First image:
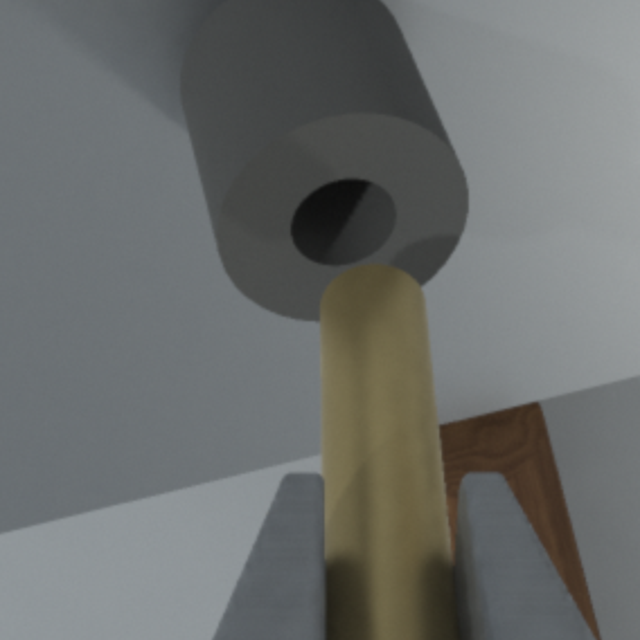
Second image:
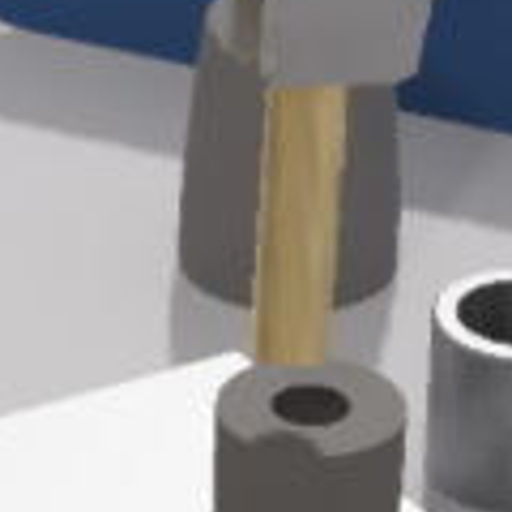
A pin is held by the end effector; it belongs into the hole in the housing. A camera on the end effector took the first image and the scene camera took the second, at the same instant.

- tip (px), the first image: (372, 309)
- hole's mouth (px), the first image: (343, 223)
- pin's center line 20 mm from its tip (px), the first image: (381, 467)
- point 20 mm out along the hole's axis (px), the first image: (400, 387)
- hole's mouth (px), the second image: (310, 405)
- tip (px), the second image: (289, 354)
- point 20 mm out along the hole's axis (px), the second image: (317, 240)
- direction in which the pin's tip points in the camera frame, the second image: [-0.07, 0.93, 0.37]
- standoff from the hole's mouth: 7.4 mm
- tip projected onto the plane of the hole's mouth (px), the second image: (286, 414)
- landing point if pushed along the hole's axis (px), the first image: (353, 252)

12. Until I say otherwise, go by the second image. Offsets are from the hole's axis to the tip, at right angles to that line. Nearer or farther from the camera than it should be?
nearer

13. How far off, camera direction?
2.1 mm too close to the camera.

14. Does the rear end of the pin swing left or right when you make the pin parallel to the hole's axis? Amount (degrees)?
2° left

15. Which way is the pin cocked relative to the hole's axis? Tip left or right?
left

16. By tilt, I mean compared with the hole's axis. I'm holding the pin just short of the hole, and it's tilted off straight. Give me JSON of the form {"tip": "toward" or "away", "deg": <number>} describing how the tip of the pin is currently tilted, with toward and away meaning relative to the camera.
{"tip": "toward", "deg": 13}

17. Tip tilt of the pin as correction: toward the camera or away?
As correction, the tip should be tilted 13° away from the camera.

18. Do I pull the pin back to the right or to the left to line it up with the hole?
right

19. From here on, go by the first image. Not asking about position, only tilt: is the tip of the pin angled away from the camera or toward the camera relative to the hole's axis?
away

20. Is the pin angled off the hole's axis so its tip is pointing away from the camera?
yes

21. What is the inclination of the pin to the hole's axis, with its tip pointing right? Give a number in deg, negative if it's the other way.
9

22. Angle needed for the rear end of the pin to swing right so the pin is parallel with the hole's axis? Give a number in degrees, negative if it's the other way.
9
